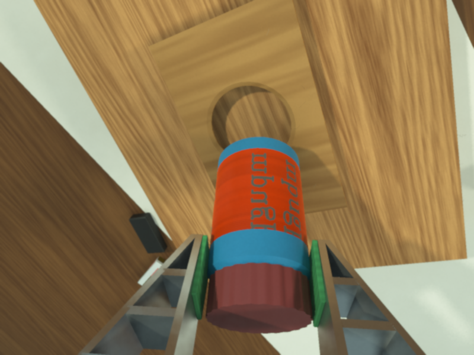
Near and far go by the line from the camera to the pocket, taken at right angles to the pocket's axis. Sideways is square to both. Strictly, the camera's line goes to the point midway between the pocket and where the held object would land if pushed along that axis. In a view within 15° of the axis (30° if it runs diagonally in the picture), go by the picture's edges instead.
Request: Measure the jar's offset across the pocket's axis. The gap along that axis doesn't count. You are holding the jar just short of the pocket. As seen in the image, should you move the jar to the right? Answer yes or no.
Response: No
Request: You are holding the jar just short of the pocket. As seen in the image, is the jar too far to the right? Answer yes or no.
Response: Yes
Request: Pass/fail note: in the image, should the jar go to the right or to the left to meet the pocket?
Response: To the left
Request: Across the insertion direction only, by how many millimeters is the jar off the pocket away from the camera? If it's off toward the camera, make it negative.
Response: +8.0 mm
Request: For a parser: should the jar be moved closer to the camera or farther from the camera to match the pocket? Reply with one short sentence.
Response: It should be moved closer to the camera.
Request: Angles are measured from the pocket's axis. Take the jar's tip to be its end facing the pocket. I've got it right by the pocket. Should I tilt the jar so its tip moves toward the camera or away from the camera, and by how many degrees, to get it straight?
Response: Tip away from the camera, 16°
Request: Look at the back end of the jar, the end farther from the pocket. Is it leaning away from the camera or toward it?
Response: Away
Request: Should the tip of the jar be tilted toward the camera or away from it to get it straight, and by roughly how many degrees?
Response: Away from the camera, 16°
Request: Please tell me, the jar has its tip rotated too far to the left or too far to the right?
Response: Too far to the left.
